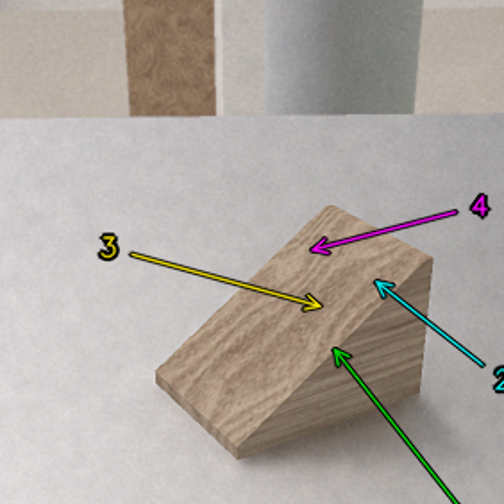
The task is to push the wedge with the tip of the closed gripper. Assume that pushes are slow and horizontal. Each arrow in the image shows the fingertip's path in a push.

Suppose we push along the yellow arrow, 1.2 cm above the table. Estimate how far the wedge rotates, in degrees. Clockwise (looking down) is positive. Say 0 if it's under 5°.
14

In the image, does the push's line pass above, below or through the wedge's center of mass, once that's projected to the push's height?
Above it

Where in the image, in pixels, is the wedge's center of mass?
[312, 335]
